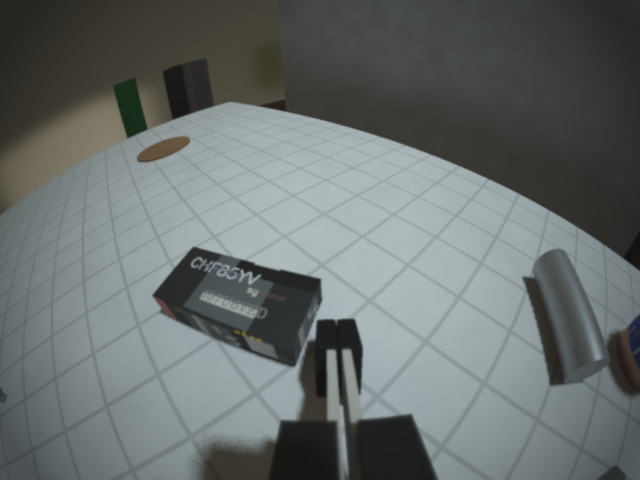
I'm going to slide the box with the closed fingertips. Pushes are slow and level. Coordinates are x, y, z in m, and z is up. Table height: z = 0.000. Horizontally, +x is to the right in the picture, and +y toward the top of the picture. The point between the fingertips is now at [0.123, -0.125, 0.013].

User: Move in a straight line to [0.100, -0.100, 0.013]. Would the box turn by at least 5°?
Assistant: Yes
